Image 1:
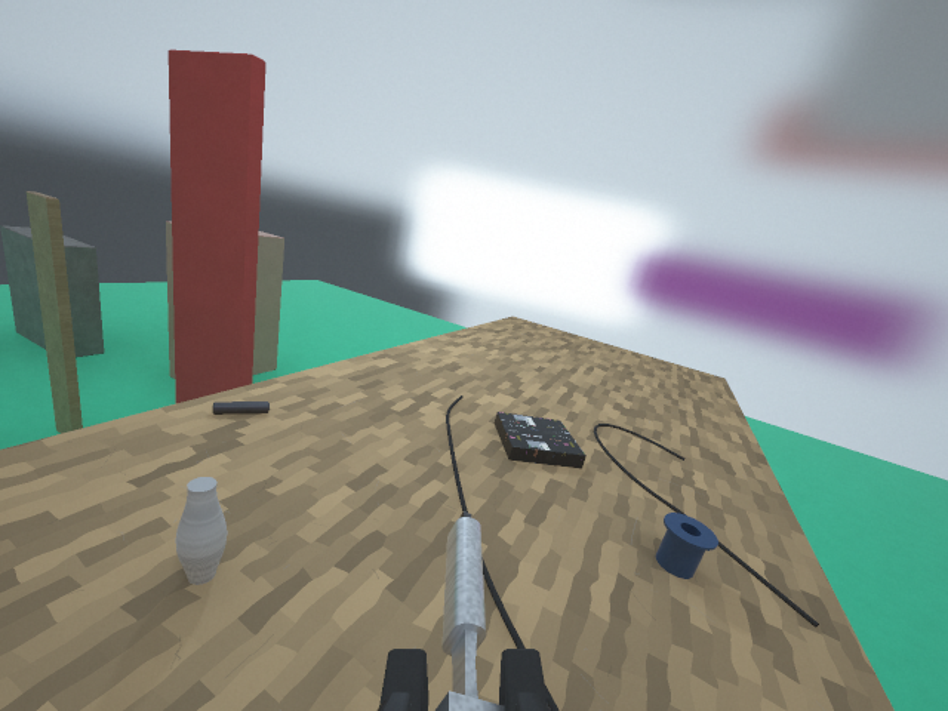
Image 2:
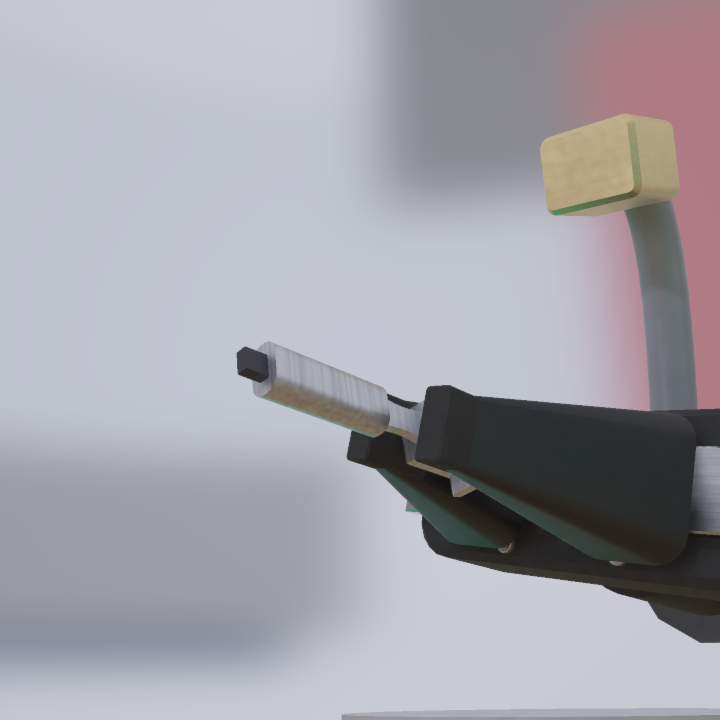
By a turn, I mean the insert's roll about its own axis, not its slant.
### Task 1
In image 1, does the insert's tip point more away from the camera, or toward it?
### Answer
Away
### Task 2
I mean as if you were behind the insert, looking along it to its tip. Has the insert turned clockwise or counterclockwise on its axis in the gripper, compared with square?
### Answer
Clockwise
